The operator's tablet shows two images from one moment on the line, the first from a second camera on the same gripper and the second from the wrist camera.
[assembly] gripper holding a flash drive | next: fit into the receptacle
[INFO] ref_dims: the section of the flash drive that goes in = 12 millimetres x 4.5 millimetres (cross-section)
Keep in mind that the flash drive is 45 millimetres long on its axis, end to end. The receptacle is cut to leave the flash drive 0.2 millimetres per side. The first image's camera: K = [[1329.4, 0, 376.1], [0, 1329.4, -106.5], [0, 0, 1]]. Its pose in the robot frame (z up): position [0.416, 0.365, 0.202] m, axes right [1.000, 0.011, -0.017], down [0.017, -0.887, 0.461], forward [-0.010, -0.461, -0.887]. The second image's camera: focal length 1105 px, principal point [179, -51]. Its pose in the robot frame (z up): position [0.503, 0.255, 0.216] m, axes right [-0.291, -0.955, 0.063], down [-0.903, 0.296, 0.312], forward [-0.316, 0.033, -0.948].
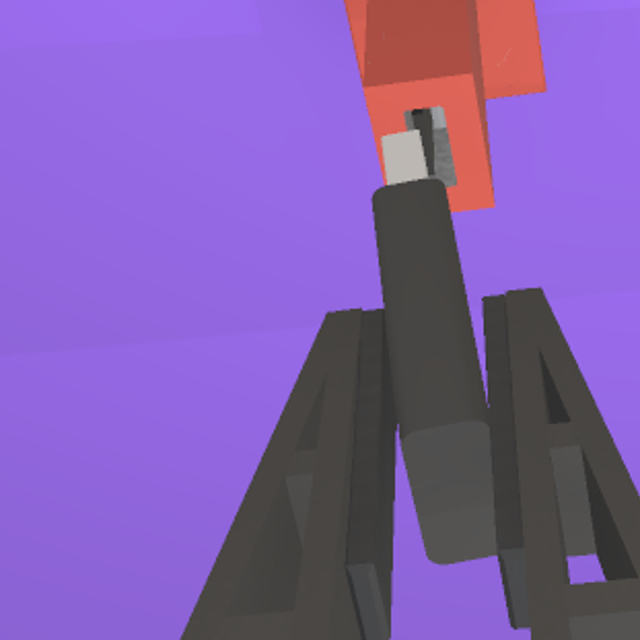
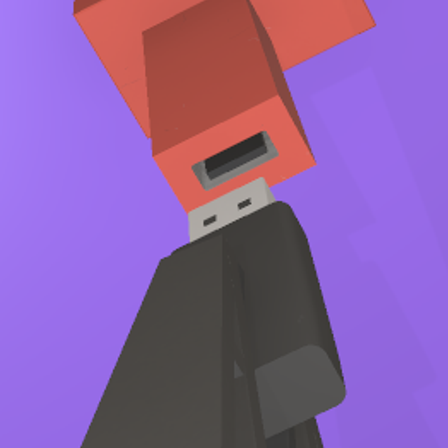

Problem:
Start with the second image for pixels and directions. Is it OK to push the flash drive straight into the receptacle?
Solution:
No. Tilt the flash drive's back end 5 degrees farther from the camera, pivoting on its tip. Move the flash drive 2 mm right and 3 mm closer to the camera. Then slide it straight in.
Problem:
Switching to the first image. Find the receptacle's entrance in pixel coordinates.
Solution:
[430, 149]
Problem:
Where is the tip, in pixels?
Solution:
[408, 172]
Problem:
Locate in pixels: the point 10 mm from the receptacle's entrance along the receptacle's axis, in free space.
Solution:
[432, 203]
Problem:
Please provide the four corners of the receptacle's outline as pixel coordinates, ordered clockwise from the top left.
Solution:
[402, 111], [443, 105], [457, 185], [419, 190]
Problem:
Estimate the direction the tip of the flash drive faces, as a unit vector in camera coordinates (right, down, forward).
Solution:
[-0.08, -0.44, 0.89]
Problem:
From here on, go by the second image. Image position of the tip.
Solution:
[231, 206]
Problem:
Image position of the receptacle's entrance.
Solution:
[235, 160]
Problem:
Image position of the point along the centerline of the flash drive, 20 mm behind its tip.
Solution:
[242, 280]
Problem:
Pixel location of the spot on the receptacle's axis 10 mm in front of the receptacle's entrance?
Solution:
[243, 196]
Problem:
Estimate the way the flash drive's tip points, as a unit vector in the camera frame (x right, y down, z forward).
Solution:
[-0.02, -0.23, 0.97]
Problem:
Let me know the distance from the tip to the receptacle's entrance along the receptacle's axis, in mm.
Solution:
7
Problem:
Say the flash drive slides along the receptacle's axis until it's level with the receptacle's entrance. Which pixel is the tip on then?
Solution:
[226, 181]
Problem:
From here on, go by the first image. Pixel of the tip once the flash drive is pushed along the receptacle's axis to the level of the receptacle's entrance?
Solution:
[407, 134]
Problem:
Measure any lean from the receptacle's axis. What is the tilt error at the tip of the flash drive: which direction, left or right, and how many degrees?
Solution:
Left, 5°
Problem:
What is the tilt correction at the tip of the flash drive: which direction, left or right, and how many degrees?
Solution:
Right, 5°
